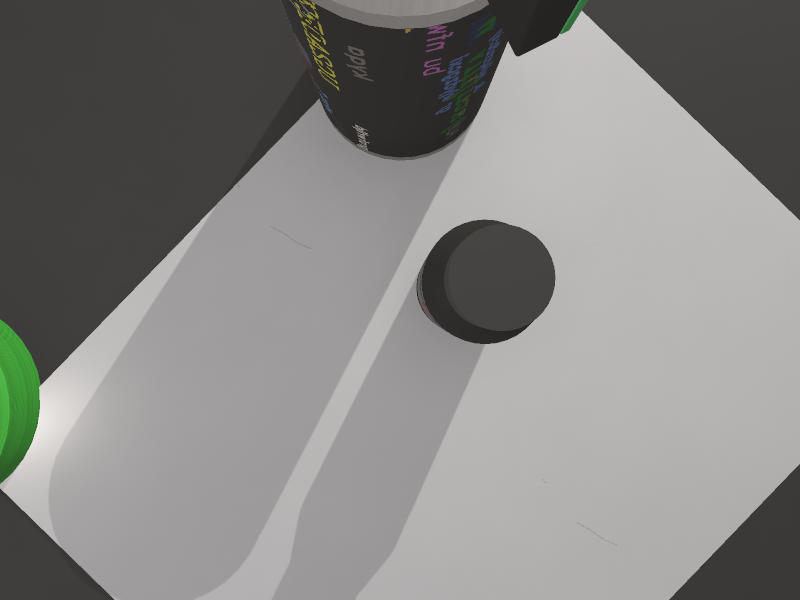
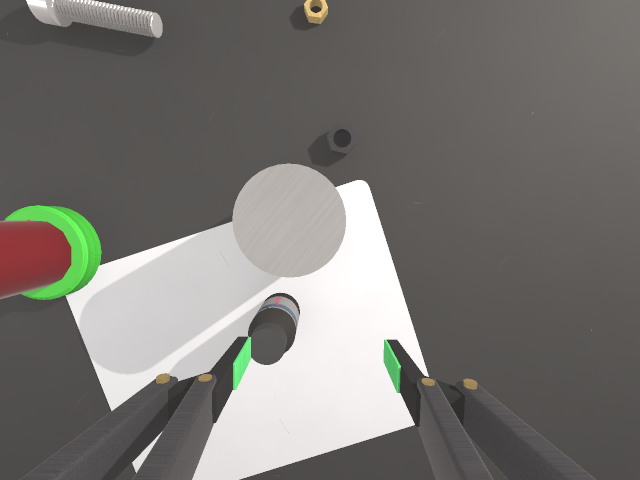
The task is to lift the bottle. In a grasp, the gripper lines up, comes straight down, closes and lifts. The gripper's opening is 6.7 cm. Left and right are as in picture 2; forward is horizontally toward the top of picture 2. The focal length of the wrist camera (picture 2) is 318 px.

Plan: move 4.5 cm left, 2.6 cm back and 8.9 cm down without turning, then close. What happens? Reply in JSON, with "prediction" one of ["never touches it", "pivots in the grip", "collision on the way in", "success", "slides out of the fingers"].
{"prediction": "success"}

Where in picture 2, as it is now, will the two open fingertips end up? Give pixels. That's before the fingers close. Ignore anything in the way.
(219, 333) and (303, 335)
